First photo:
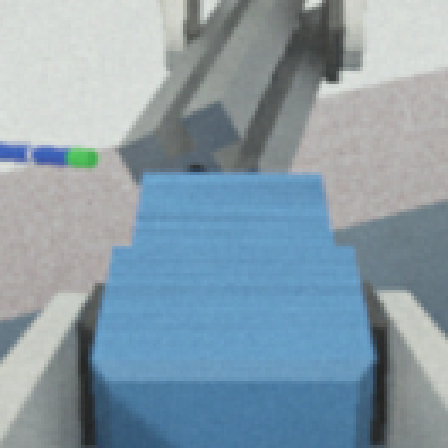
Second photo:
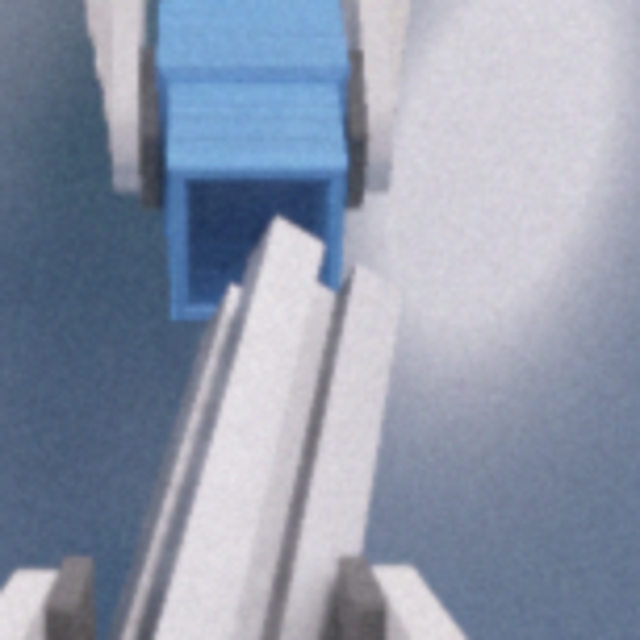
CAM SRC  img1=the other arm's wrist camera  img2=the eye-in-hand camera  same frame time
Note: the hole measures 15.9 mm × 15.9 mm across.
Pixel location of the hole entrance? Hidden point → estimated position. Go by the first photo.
(232, 252)
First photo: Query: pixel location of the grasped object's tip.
(196, 177)
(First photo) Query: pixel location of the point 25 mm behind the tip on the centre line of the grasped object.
(231, 110)
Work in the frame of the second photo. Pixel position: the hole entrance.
(256, 247)
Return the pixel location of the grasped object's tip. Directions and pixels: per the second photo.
(303, 306)
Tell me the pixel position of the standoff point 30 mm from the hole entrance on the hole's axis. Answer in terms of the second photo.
(264, 402)
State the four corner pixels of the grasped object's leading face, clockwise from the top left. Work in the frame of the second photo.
(276, 217), (402, 290), (327, 389), (207, 322)
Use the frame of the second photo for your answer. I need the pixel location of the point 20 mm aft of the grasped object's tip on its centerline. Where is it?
(276, 417)
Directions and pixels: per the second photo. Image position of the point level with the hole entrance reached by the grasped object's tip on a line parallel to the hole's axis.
(296, 227)
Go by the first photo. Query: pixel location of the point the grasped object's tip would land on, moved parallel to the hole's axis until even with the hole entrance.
(193, 232)
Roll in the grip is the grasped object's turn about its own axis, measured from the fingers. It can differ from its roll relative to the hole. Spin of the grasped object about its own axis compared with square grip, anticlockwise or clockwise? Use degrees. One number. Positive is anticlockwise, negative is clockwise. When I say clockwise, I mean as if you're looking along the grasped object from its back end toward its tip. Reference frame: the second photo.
-29
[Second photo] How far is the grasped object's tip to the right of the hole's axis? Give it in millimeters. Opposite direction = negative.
5
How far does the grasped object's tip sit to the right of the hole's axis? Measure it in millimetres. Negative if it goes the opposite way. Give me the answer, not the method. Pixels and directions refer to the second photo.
5
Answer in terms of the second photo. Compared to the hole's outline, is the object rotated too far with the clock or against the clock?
with
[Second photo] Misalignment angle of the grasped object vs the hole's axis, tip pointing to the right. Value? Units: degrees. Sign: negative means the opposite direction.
10
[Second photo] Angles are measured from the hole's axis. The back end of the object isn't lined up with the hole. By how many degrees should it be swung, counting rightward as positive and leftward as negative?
+10°
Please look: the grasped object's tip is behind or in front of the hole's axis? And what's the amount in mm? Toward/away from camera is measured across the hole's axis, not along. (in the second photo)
2 mm in front
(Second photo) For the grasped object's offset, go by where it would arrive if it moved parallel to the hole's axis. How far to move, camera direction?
2 mm away from the camera.
